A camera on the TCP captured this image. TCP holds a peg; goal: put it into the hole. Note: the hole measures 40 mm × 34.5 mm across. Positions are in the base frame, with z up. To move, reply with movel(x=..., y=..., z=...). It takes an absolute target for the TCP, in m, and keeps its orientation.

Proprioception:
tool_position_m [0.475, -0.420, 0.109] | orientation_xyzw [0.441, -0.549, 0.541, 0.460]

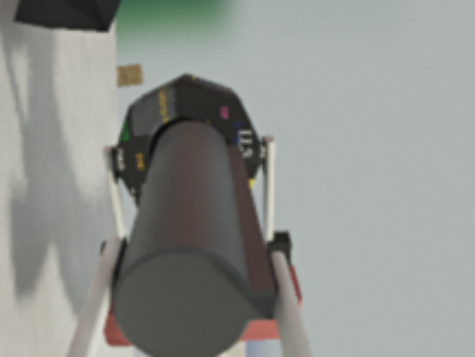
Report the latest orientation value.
[0.441, -0.549, 0.541, 0.460]
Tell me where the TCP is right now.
[0.475, -0.420, 0.109]
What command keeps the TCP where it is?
movel(x=0.475, y=-0.420, z=0.109)
